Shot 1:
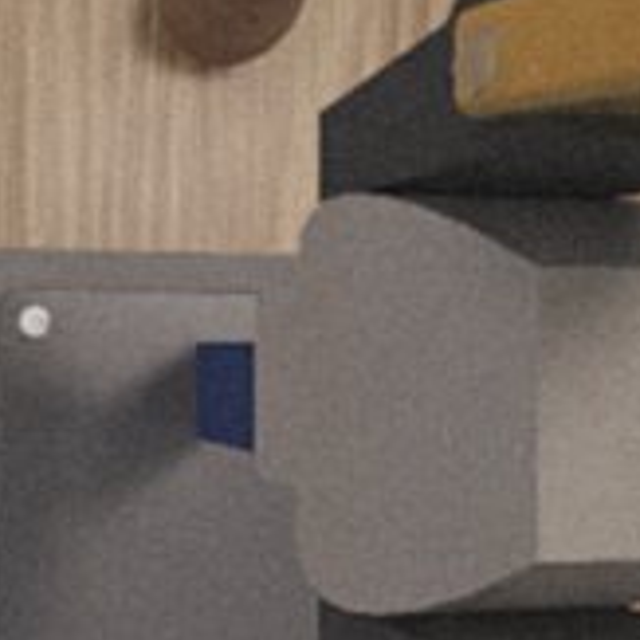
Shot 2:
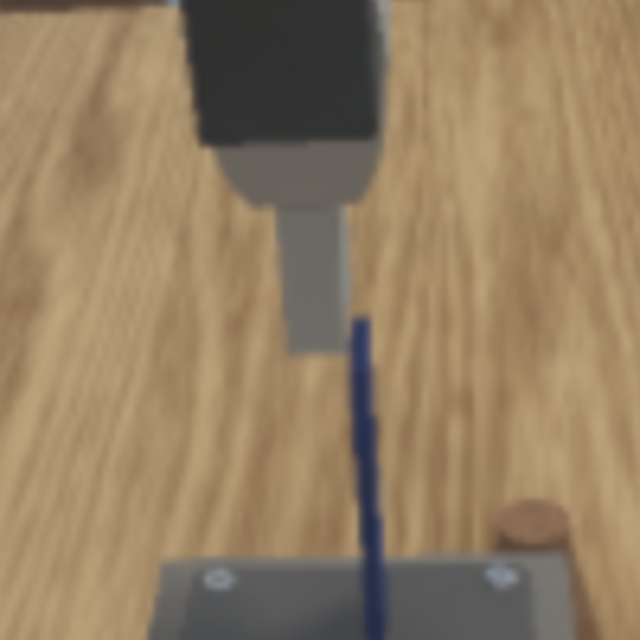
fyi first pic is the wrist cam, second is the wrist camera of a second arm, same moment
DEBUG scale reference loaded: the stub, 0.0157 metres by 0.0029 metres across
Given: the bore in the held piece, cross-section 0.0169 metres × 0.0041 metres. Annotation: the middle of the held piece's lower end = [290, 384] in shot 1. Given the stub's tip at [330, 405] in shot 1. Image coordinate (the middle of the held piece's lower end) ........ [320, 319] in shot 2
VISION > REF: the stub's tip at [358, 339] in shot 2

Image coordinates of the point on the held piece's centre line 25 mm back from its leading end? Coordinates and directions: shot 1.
[374, 391]

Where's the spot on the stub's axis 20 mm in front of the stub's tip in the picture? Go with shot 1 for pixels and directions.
[399, 413]

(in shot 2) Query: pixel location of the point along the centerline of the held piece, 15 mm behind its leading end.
[313, 234]

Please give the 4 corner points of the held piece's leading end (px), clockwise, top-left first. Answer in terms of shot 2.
[294, 286], [351, 284], [347, 356], [286, 358]

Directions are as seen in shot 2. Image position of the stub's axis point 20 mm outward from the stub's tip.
[350, 224]

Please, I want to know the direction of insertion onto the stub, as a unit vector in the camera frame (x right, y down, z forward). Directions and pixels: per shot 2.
[0.08, 0.88, 0.47]

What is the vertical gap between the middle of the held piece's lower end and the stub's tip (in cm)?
0.22

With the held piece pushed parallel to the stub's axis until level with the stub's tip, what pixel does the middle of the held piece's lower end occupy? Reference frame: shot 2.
[321, 332]

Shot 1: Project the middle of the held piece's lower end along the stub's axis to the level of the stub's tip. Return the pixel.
[284, 383]

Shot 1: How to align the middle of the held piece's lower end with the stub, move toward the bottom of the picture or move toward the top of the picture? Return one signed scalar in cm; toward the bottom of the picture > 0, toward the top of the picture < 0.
0.21

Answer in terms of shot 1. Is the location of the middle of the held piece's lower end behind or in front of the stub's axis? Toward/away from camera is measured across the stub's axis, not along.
in front

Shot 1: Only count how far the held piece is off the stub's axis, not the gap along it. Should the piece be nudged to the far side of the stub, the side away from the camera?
Yes
